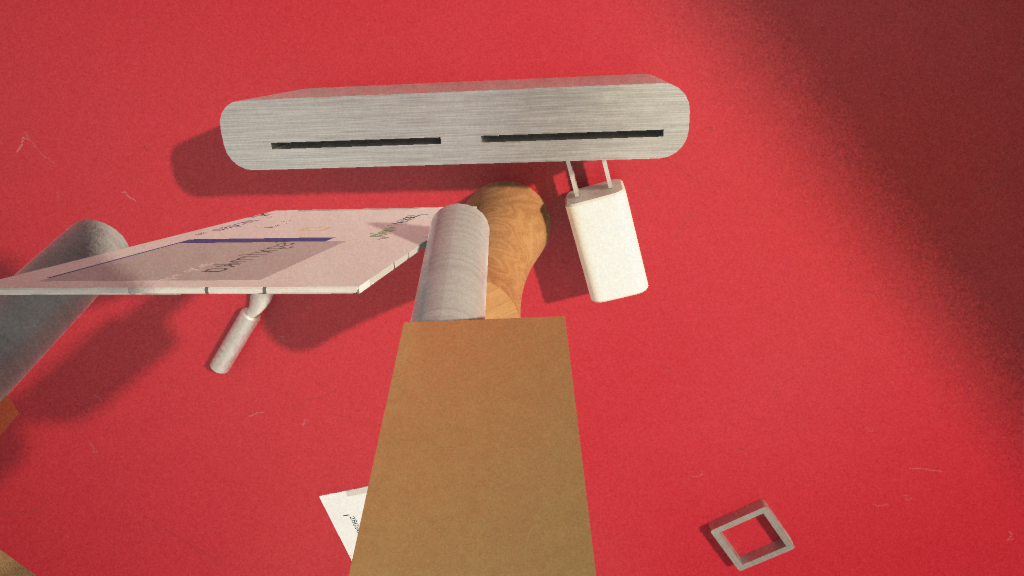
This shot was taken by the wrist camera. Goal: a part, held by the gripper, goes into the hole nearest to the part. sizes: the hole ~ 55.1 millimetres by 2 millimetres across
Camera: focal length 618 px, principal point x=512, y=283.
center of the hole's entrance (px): x=354, y=143
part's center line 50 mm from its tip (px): x=285, y=242
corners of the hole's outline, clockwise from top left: x=272, y=142, x=439, y=137, x=440, y=143, x=273, y=149
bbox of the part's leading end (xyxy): [281, 206, 471, 213]
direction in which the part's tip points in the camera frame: [0.11, -0.23, 0.97]
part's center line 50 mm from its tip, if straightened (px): x=293, y=278
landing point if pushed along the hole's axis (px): x=411, y=178
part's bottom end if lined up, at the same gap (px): x=304, y=167
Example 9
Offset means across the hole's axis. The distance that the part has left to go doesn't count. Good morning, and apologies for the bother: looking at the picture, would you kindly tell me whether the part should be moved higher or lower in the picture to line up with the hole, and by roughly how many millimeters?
Higher, by 11.0 mm
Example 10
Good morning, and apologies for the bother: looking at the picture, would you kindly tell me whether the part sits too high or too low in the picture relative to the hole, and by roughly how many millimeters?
Too low, by 11.0 mm
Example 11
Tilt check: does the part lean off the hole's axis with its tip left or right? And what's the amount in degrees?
right, 1°
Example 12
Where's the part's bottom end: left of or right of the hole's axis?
right
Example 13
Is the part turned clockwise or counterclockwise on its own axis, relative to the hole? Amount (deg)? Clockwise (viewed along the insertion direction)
0°
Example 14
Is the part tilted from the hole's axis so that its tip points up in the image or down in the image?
down
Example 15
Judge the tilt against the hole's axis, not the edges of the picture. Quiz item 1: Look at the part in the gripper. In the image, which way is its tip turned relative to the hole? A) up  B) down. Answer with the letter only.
B
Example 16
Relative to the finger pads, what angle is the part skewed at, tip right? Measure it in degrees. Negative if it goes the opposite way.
6
